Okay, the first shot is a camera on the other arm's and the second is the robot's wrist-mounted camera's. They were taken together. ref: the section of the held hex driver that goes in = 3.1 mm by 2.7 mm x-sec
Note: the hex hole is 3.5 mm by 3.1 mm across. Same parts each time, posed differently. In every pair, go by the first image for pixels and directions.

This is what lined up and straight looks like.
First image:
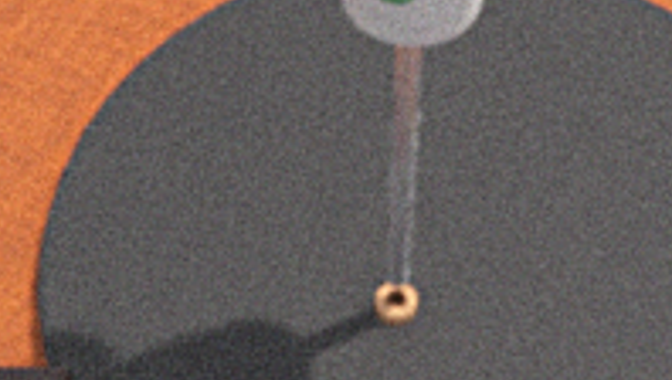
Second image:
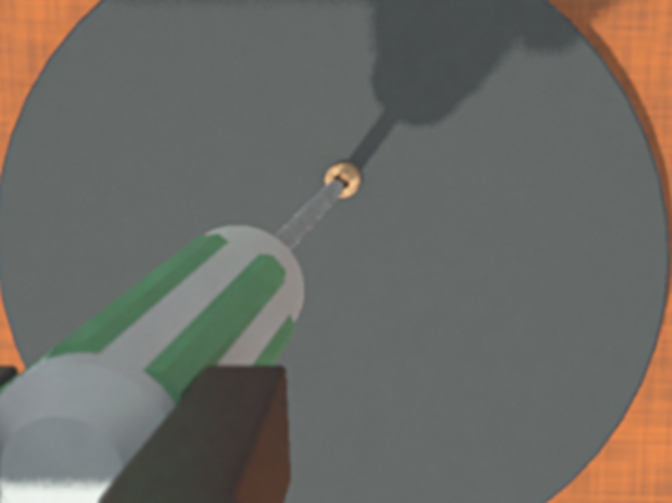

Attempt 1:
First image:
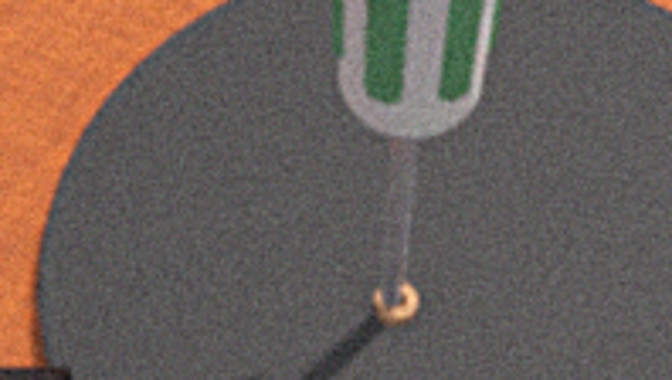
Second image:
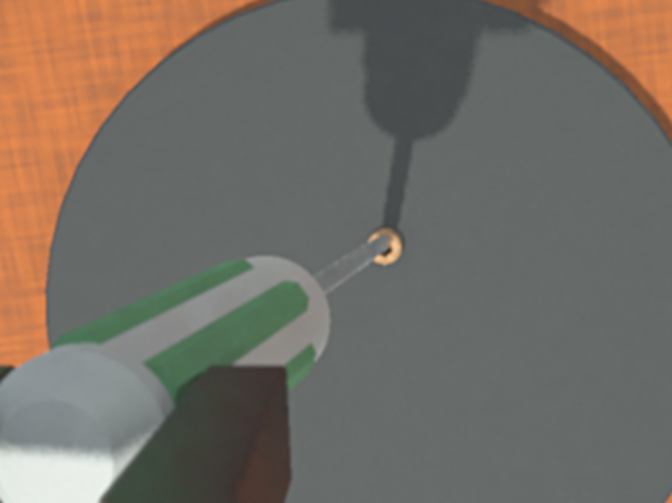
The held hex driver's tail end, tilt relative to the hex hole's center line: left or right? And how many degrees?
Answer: 1° right
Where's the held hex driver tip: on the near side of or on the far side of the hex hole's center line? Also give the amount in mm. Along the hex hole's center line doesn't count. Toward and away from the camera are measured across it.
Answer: 1 mm to the near side
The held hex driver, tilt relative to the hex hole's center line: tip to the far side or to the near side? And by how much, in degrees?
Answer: 8° to the far side
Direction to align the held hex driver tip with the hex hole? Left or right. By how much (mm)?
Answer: 1 mm right
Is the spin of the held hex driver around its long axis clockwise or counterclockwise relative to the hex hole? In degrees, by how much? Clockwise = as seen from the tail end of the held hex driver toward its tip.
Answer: 8° clockwise
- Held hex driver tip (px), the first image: (391, 298)
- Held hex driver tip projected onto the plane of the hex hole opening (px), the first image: (390, 305)
